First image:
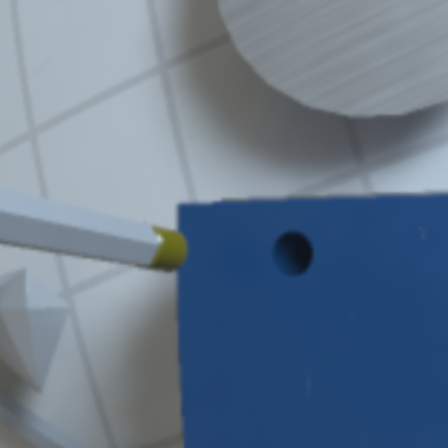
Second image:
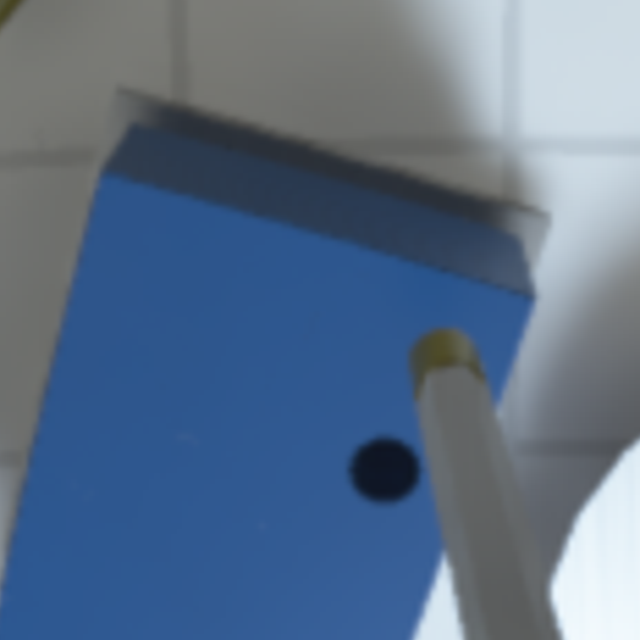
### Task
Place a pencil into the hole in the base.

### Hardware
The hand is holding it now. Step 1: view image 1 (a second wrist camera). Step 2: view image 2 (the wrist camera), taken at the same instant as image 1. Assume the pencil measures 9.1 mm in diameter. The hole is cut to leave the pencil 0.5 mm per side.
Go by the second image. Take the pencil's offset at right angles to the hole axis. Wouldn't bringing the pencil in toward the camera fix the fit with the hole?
No
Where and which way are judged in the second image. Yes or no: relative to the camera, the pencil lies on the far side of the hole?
No
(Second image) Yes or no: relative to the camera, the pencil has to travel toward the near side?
No
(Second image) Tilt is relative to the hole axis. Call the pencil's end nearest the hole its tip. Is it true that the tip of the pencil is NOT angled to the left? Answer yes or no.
no
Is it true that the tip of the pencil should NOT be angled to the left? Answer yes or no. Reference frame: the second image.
yes
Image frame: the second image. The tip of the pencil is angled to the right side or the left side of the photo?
It is angled to the left side.
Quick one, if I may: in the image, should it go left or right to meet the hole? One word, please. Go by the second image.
left
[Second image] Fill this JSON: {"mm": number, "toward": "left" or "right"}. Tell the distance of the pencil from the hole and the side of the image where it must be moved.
{"mm": 8, "toward": "left"}
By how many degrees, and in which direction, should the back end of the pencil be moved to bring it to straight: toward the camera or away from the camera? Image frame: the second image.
2°, toward the camera
